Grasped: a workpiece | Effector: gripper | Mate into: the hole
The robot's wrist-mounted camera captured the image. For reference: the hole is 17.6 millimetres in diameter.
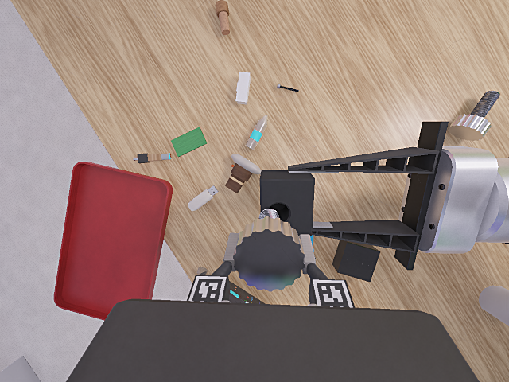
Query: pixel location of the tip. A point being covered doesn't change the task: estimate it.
(269, 217)
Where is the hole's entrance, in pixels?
(278, 213)
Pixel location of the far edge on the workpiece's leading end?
(269, 225)
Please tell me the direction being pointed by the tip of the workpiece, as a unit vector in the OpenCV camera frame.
[0.07, -0.29, 0.95]
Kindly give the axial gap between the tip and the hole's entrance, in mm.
6.4 mm
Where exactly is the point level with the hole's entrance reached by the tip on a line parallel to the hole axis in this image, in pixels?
(269, 214)
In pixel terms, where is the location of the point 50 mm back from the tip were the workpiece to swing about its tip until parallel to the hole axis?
(268, 253)
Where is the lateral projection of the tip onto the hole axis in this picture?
(278, 217)
